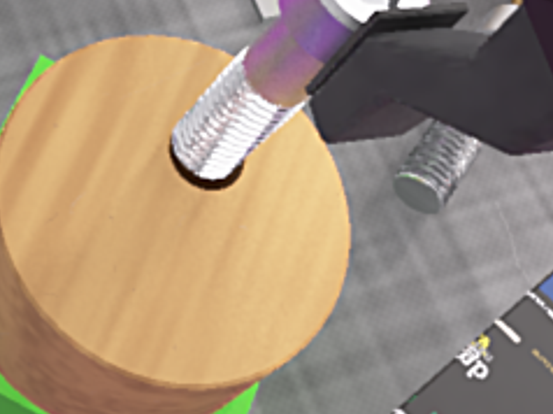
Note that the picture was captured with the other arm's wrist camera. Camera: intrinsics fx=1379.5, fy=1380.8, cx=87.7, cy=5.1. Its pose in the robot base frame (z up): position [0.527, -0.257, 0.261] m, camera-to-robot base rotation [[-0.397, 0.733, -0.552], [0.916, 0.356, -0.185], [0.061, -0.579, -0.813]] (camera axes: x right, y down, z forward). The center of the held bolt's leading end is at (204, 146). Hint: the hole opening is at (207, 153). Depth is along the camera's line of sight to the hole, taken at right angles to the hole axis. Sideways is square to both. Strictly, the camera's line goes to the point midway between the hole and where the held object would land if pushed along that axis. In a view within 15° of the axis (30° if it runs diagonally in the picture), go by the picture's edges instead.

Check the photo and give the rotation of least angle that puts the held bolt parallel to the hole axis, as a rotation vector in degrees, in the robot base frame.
[5, 5, -1]
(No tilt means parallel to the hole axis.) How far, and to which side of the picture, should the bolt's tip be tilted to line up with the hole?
3° to the right
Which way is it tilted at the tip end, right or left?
left
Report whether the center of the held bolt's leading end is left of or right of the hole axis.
Left
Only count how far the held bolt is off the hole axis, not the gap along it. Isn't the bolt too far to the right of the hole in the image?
No
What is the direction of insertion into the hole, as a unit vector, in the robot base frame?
[0.00, -0.22, -0.98]
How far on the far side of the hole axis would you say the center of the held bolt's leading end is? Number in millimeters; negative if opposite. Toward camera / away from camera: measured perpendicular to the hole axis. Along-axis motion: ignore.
0.2
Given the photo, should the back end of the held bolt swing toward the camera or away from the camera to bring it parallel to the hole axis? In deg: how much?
Toward, 6 degrees
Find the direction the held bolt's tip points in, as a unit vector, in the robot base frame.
[0.09, -0.30, -0.95]
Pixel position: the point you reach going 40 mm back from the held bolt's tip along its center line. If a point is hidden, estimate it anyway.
(327, 22)
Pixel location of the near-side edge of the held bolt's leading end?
(186, 168)
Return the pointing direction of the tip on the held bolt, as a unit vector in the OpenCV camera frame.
[-0.36, 0.51, 0.78]
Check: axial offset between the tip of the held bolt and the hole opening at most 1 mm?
Yes
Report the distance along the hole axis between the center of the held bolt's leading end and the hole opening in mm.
0.8 mm
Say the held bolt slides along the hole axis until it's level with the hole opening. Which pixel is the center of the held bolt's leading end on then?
(202, 148)
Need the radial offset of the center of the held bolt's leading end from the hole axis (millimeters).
1.1 mm
